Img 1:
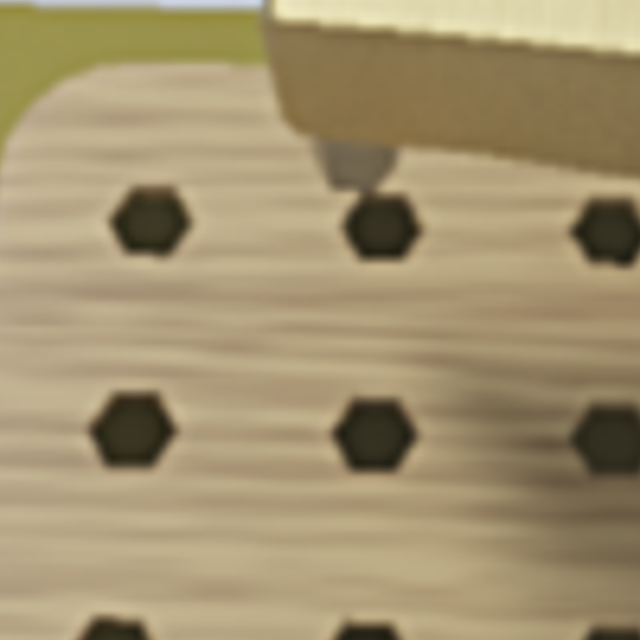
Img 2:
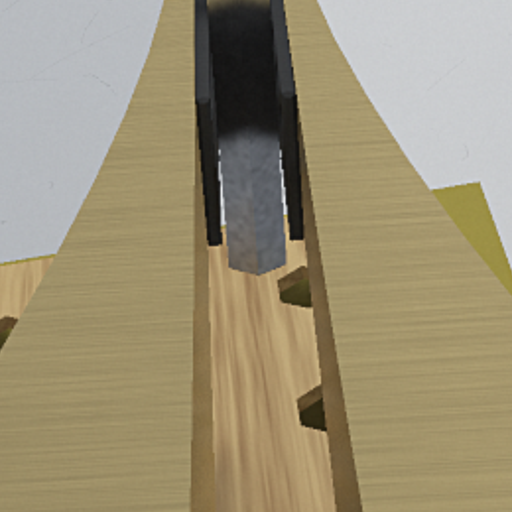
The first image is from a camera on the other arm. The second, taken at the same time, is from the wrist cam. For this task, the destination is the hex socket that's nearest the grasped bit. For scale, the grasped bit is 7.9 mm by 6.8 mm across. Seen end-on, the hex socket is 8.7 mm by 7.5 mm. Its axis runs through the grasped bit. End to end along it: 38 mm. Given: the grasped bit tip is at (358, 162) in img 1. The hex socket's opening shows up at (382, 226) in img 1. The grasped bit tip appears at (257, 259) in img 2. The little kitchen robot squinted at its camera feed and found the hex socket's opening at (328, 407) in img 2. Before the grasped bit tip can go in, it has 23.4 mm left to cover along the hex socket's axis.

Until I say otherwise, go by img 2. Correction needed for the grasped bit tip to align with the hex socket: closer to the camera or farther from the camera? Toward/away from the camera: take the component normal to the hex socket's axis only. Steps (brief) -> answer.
Img 2: tip at (257, 259), hex socket at (328, 407)
Img 1: tip at (358, 162), hex socket at (382, 226)
Let g be the gap along the axis, d the offset away from img 2's camera, and s the offset to the right in img 2
s ≈ -5.2 mm
In img 2 it looks 17.7 mm out along the axis: 0.69 g + 0.72 d + 0.01 s = 17.7
In img 1 it looks -2.2 mm across the axis (right is positive): -1.0 d + 0.01 s = -2.2
Solving: g = 23.5 mm, d = 2.1 mm
Answer: closer

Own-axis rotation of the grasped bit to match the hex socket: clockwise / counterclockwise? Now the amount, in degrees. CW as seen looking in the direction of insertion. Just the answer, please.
3 degrees counterclockwise

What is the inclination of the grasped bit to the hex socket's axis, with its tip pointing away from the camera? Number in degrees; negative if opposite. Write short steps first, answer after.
If it were straight, the grasped bit would be seen about 49° from end-on
It's seen about 55° from end-on
Its top leans 55 - 49 = 6° farther from the camera, so its tip points closer to the camera
Answer: -6

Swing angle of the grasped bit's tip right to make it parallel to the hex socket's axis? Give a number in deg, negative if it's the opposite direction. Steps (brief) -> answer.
Tip at (257, 259)
30 mm back along its center line: (240, 31)
If it were straight, that would be at (217, 49)
The difference has a component of 25.8 px right
At about 9.14 px/mm, that's 25.8 / 9.14 = 2.8 mm
Its top leans asin(2.8 / 30) = 5° that way, so its tip points left
Answer: 5

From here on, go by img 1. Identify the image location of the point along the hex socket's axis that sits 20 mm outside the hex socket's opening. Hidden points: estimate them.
(384, 128)

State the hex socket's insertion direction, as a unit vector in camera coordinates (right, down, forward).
[-0.07, 0.59, 0.81]

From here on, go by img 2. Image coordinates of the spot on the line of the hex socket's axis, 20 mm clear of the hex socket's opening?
(307, 286)

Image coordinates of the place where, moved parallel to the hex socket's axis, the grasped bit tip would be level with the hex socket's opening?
(284, 401)

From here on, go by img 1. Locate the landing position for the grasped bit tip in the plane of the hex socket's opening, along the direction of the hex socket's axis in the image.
(357, 276)

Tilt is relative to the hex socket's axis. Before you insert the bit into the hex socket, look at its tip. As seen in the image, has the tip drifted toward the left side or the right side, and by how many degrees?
The right side, 6 degrees

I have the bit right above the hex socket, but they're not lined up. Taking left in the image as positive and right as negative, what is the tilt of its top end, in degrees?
6°
